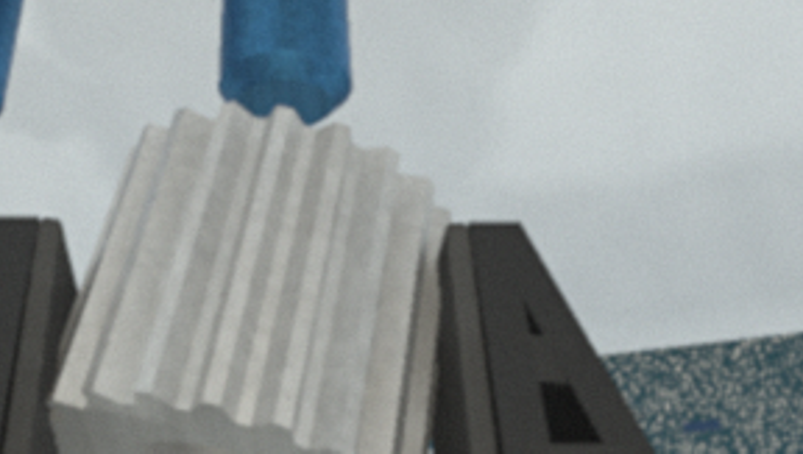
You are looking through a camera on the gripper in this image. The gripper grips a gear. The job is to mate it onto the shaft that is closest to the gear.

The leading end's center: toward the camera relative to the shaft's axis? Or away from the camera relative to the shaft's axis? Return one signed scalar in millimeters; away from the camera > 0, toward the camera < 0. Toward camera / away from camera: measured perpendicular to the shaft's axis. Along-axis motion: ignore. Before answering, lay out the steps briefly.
Leading end at x=286, y=202, shaft at x=285, y=105
Gap along the axis ≈ 10.1 mm
Pushed straight on, it lands at x=285, y=88
Its miss has a component of 16.8 px toward the camera
Scale that way ≈ 6.19 px/mm
Offset = 16.8 / 6.19 = 2.7 mm
Final answer: -2.7
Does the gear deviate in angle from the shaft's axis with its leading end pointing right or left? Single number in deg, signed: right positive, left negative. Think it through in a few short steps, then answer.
Leading end at x=286, y=202
10 mm back along its center line: x=257, y=328
If it were straight, that would be at x=287, y=335
The difference has a component of 30.5 px left
At about 13.9 px/mm, that's 30.5 / 13.9 = 2.2 mm
Its rear end leans asin(2.2 / 10) = 13° that way, so its leading end points right
Final answer: +13
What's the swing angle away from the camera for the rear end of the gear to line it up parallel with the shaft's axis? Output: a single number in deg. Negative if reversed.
+3
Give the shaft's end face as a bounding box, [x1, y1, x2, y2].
[237, 79, 333, 130]
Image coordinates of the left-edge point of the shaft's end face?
x=237, y=105
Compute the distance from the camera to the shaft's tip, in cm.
10.1 cm
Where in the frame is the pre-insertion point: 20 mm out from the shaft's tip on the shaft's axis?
x=287, y=348
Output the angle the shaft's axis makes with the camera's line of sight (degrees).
60
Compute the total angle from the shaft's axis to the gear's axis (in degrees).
13
